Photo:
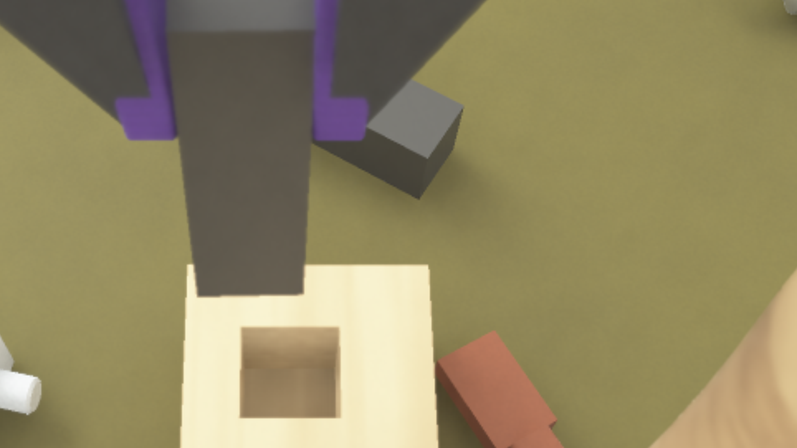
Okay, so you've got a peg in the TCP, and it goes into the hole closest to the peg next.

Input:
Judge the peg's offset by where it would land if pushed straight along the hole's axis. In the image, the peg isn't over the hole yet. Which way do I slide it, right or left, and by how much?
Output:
Right, 5.7 mm
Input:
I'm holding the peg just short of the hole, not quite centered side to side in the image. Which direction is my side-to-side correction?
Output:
Rightward.
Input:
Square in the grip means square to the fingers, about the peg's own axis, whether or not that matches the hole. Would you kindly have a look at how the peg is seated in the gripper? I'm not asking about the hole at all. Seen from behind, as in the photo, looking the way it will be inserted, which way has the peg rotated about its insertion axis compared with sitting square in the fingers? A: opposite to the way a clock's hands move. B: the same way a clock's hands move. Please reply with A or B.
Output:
A
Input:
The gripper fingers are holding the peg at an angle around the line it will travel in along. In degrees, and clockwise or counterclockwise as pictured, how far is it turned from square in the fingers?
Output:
2 degrees, counterclockwise
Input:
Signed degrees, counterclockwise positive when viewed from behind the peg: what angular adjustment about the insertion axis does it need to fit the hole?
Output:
-2
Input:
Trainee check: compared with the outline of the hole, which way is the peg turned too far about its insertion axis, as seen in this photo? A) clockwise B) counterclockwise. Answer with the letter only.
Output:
B
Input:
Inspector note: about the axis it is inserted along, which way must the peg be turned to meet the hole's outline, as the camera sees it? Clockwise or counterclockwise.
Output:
clockwise
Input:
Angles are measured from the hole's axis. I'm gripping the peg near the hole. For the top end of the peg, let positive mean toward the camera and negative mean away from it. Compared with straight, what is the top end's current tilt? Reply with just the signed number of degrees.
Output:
-5
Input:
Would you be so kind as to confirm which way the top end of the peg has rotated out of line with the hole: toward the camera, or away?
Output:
Away
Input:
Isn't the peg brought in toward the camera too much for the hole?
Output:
No
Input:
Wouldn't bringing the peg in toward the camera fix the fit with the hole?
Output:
Yes
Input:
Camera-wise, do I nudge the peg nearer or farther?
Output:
nearer
